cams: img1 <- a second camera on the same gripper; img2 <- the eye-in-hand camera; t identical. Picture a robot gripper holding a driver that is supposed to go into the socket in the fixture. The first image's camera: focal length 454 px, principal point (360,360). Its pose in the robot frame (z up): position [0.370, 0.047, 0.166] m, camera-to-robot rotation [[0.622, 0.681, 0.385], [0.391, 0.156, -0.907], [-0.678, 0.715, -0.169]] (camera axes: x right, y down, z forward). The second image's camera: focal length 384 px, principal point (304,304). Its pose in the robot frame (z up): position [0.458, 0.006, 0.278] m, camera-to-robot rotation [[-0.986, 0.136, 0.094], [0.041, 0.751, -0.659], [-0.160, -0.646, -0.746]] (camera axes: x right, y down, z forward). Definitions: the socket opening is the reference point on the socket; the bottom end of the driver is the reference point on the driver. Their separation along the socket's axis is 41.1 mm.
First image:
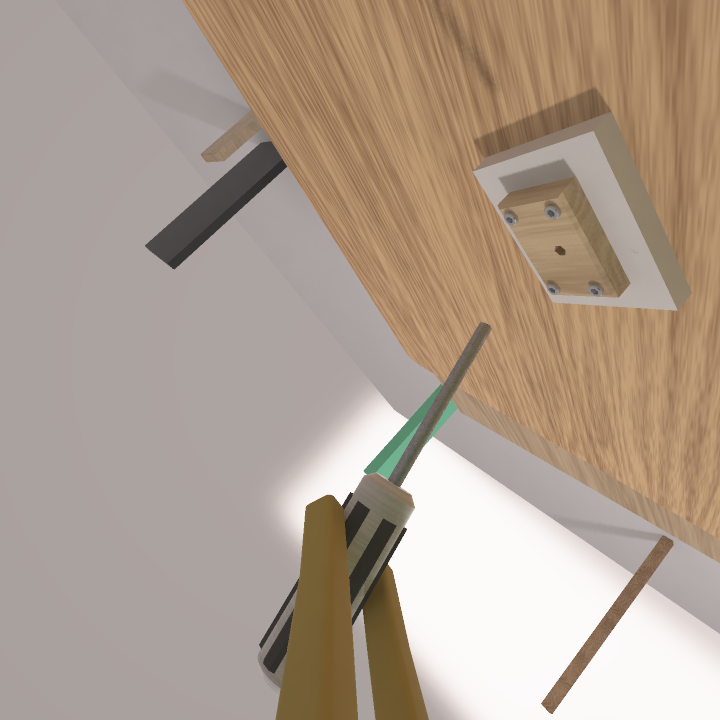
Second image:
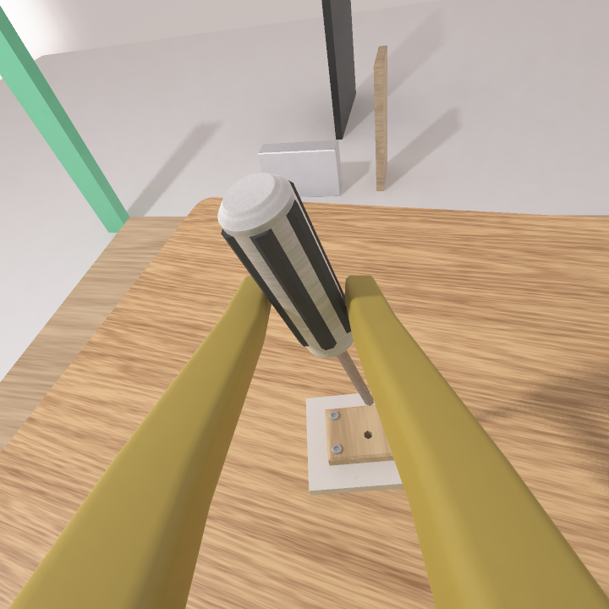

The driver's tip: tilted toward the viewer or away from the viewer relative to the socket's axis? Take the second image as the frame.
Away
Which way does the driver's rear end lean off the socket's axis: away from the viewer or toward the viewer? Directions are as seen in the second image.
Toward
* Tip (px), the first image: (486,325)
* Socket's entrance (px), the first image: (560,250)
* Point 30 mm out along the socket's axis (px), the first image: (509,307)
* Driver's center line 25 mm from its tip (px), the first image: (450,386)
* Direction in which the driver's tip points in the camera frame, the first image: [0.52, -0.84, 0.14]
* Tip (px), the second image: (369,401)
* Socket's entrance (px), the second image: (368,434)
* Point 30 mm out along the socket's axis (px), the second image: (365,411)
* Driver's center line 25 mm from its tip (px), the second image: (357,380)
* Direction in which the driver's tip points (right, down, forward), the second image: [0.34, 0.57, 0.75]
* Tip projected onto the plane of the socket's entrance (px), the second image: (372,434)
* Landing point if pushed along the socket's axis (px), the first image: (557,245)
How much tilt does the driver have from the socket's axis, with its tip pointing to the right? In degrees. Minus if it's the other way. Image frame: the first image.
-11.1
